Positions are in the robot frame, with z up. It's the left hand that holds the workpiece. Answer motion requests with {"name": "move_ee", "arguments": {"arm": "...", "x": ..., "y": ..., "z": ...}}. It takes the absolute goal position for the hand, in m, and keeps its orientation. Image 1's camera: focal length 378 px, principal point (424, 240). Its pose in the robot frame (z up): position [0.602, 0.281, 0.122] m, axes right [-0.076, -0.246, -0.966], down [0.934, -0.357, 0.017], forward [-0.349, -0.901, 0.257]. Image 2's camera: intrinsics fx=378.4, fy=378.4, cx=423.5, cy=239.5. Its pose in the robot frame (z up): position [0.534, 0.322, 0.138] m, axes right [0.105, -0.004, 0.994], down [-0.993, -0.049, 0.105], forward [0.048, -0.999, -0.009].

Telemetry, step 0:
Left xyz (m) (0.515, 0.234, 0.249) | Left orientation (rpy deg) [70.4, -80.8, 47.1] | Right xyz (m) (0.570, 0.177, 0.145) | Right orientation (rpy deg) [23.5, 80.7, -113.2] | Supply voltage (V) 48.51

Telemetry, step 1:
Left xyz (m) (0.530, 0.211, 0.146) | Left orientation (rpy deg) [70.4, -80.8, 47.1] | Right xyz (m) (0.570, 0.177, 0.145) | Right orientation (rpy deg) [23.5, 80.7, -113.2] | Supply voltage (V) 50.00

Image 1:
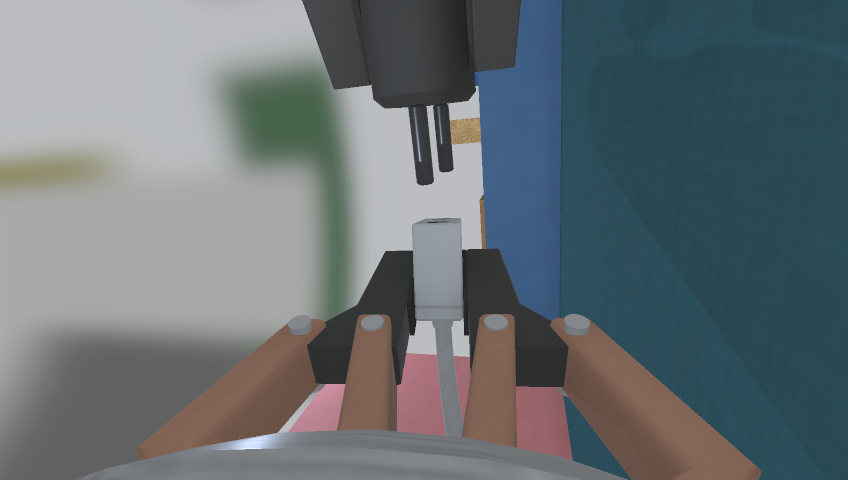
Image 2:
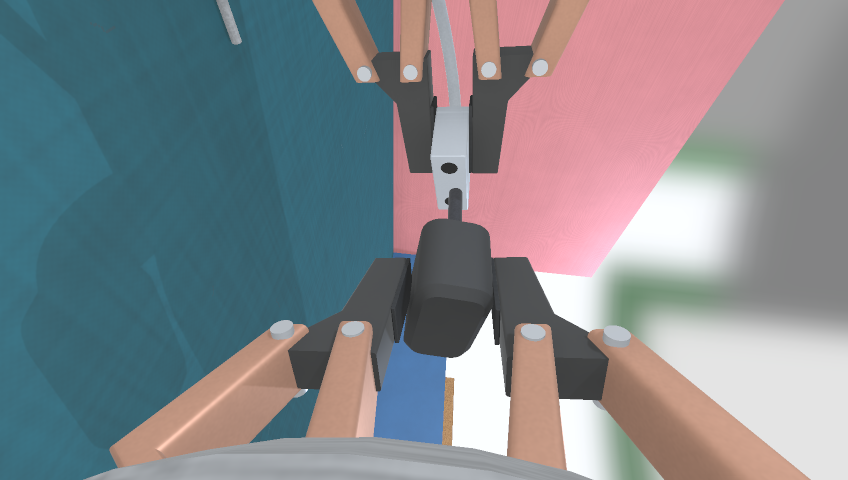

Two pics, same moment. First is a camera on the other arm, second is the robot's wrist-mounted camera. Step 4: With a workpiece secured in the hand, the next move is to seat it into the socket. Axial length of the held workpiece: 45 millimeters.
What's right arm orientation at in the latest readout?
[23.5, 80.7, -113.2]
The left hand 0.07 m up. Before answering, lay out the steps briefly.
Now at (0.530, 0.211, 0.146)
Move by (0.000, 0.000, 0.070)
x: 0.530 + 0.000 = 0.530
y: 0.211 + 0.000 = 0.211
z: 0.146 + 0.070 = 0.216
Final answer: {"name": "move_ee", "arguments": {"arm": "left", "x": 0.530, "y": 0.211, "z": 0.216}}
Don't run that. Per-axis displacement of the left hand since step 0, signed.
(0.015, -0.023, -0.103)
